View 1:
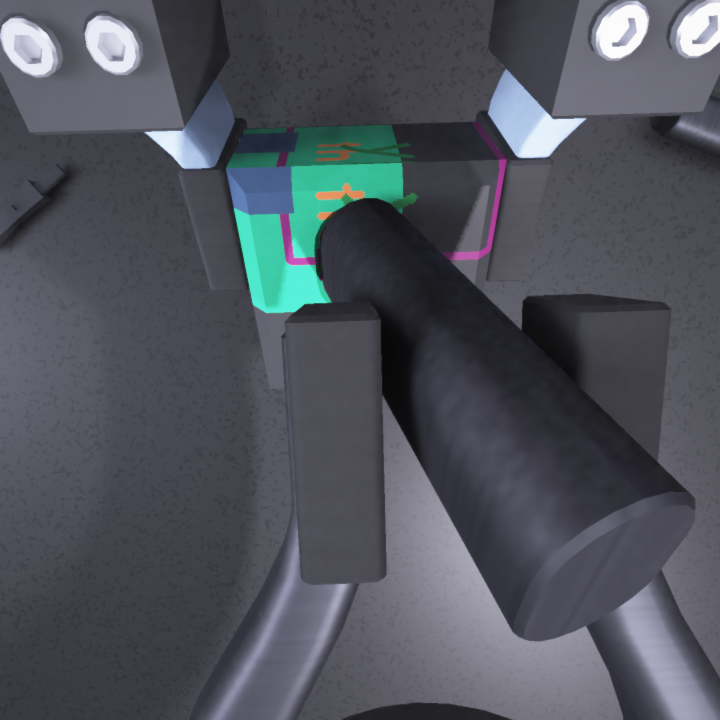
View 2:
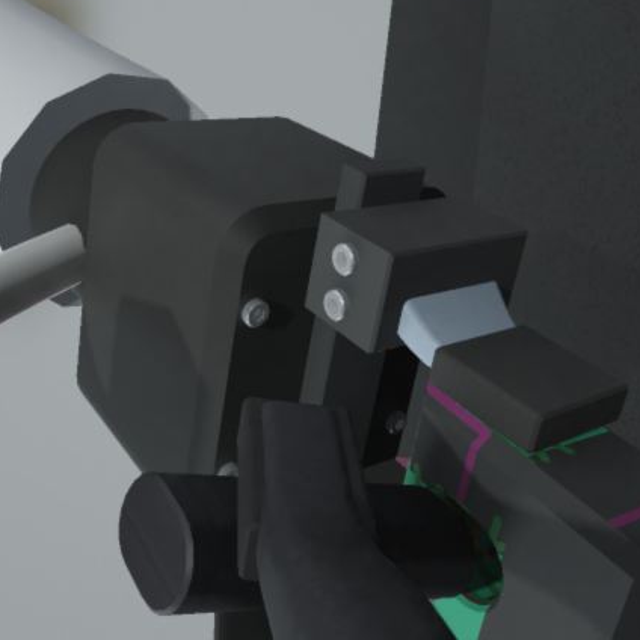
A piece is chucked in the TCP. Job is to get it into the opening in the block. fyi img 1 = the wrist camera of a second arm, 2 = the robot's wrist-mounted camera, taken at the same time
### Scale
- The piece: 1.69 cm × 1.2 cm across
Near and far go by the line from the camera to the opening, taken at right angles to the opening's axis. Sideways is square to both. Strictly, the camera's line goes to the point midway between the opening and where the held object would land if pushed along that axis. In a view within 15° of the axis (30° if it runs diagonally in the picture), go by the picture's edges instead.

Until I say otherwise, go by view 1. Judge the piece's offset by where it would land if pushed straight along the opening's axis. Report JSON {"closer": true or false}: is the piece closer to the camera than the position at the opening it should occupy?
{"closer": true}
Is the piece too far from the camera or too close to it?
Too close to the camera, by 2.4 mm.
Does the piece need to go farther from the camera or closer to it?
Farther from the camera, by 2.4 mm.
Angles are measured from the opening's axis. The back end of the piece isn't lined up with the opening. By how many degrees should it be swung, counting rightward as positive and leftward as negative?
-17.1°
